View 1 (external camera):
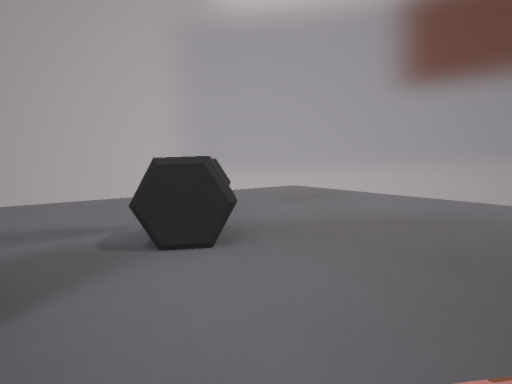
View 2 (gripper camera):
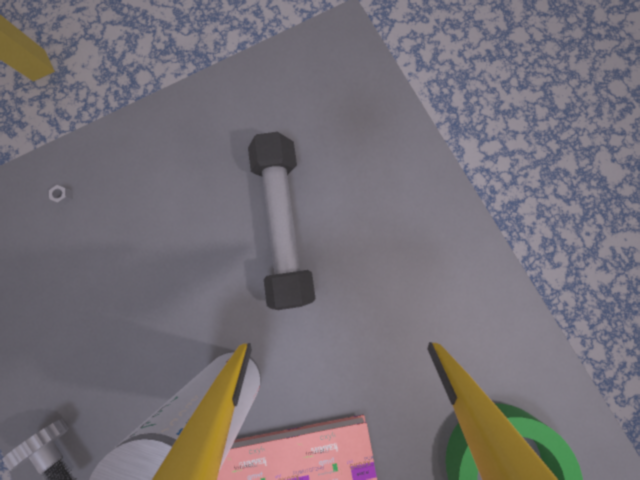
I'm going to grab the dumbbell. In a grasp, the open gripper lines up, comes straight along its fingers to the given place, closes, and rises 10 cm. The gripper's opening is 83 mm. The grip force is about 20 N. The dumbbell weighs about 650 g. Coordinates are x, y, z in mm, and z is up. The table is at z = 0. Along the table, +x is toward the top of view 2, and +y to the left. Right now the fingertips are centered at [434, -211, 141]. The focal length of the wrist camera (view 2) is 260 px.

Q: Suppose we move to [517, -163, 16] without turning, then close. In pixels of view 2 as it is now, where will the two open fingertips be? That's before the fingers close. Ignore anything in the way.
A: [237, 221] and [321, 221]

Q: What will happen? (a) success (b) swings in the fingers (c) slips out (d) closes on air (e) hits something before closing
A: a
